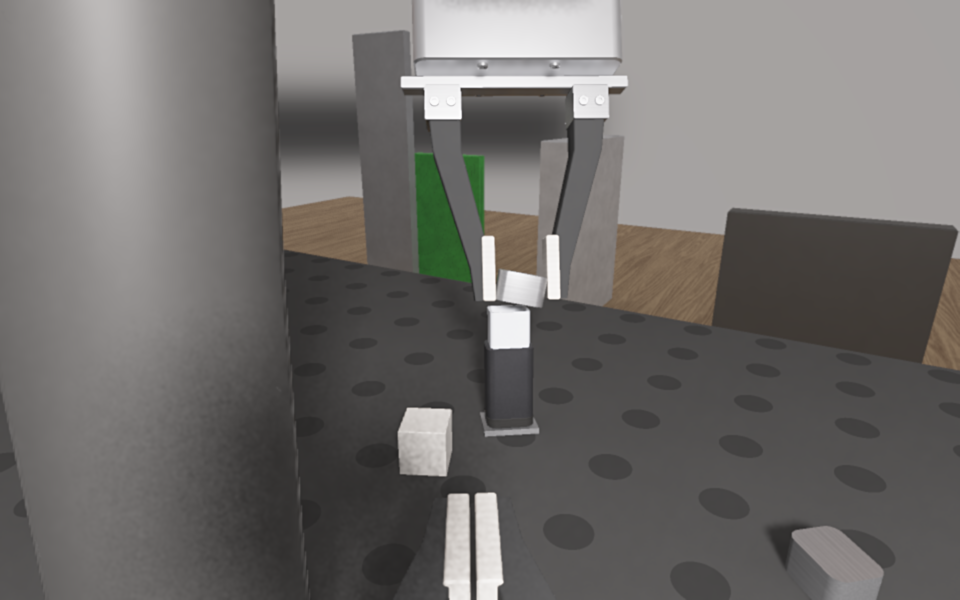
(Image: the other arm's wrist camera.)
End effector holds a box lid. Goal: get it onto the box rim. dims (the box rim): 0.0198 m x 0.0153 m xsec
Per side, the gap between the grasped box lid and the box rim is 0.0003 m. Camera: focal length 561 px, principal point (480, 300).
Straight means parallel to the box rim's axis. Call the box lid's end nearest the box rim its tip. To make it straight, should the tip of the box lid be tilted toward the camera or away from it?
The tip should be tilted 8° away from the camera.

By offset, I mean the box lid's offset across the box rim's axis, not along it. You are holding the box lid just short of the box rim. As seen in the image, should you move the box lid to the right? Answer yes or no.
No

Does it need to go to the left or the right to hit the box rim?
left

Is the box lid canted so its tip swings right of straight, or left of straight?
Left
